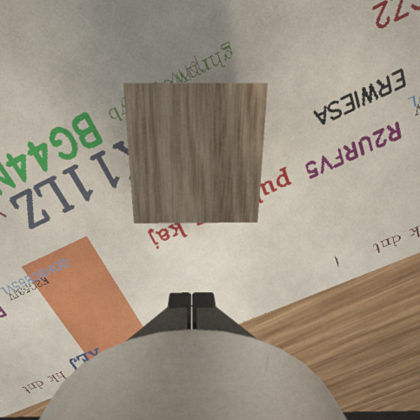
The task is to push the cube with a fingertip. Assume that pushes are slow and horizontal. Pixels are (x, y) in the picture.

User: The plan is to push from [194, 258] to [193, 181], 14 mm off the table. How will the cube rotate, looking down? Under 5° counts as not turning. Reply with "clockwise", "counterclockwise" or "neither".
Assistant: neither
